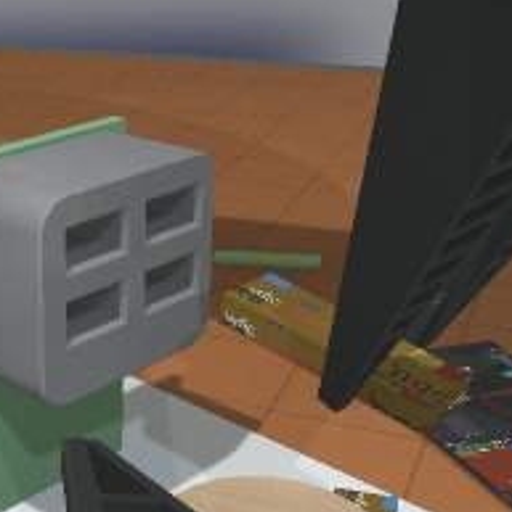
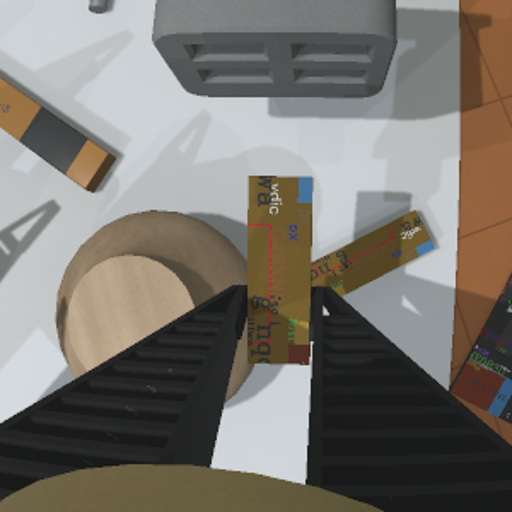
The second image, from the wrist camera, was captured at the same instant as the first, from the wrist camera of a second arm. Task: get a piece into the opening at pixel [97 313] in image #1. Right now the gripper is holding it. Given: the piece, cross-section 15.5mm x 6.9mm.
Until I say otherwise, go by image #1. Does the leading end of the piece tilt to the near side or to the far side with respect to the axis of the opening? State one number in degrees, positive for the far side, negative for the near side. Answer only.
-5
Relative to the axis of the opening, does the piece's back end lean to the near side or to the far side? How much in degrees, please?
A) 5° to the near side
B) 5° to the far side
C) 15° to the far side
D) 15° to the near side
B
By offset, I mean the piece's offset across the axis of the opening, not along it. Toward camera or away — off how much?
7.9 mm away from the camera.
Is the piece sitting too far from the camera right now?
Yes
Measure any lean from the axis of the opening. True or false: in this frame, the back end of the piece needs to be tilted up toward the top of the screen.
True
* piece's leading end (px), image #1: x=243, y=296
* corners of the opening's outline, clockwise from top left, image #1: x=70, y=305, x=124, y=284, x=123, y=319, x=70, y=342
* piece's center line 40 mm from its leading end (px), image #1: x=413, y=386
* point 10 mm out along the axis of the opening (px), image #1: x=131, y=325
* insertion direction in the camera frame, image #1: [-0.66, -0.26, 0.71]
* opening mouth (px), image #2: x=236, y=75
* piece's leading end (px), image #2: x=281, y=176
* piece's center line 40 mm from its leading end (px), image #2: x=279, y=334
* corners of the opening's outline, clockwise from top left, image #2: x=201, y=70, x=266, y=70, x=269, y=80, x=207, y=81
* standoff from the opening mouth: 29.2 mm
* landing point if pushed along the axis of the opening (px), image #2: x=284, y=65
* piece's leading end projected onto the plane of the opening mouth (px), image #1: x=139, y=262
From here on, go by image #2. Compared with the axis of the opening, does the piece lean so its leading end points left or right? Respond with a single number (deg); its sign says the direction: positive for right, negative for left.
-1
